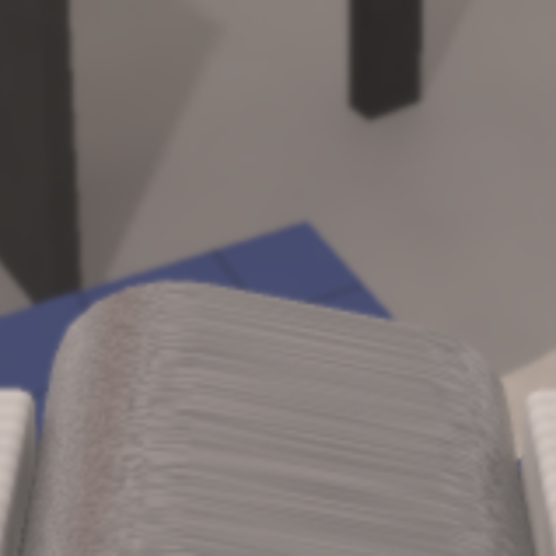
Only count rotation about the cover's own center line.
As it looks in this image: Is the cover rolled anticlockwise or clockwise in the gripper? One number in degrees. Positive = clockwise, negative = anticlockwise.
14.0

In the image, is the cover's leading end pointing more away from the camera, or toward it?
Away

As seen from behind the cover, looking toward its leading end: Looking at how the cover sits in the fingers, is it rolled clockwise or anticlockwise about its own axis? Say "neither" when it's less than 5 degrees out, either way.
Clockwise
